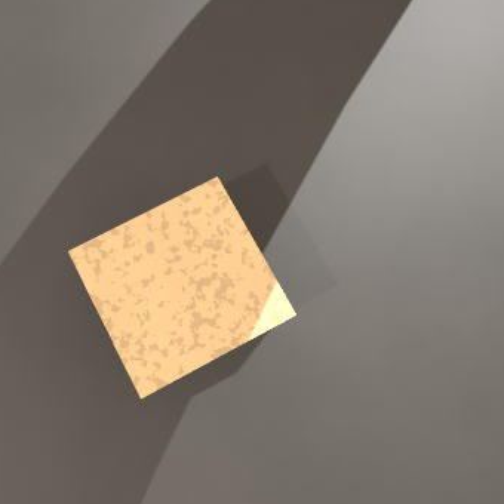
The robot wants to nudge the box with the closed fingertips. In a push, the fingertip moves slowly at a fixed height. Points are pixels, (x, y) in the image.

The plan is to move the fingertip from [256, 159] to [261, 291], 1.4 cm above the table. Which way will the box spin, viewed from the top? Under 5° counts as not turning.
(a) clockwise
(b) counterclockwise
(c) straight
a

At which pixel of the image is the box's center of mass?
[179, 286]
